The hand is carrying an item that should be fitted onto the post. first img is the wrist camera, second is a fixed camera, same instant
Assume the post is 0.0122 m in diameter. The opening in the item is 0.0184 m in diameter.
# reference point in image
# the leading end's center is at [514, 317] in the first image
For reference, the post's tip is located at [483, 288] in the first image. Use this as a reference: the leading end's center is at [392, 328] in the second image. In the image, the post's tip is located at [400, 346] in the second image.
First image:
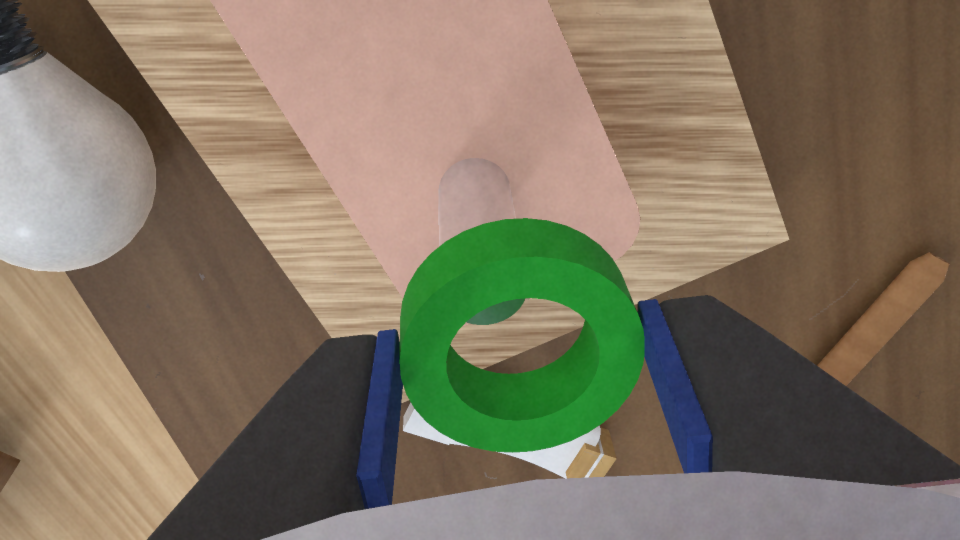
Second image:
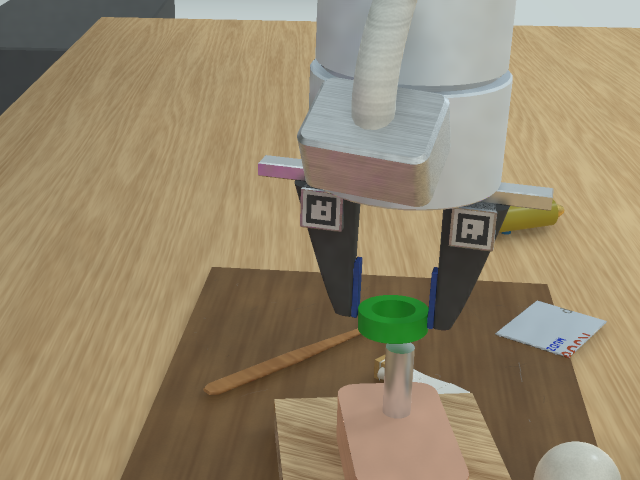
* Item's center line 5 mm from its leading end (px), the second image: [393, 318]
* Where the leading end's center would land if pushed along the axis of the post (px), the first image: [510, 285]
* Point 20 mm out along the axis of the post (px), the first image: [492, 378]
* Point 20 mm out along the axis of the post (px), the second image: [402, 304]
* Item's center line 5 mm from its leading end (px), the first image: [519, 341]
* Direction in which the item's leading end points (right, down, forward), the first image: [-0.07, -0.53, 0.85]

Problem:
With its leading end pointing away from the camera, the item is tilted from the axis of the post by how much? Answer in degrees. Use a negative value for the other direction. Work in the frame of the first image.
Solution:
-2

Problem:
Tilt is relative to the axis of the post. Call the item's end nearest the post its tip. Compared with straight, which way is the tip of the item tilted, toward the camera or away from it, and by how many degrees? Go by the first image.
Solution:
Toward the camera, 2°
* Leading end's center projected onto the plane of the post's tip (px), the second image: [391, 345]

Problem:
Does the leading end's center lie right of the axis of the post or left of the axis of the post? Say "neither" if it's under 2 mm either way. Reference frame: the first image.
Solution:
Right

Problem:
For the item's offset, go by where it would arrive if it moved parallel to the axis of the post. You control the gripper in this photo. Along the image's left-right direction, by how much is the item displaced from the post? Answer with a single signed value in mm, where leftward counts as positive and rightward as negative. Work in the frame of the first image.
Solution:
-3.6 mm

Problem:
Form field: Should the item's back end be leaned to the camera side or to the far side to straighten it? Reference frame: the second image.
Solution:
The back end should be leaned 2° to the camera side.

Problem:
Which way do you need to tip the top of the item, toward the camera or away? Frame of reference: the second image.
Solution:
toward
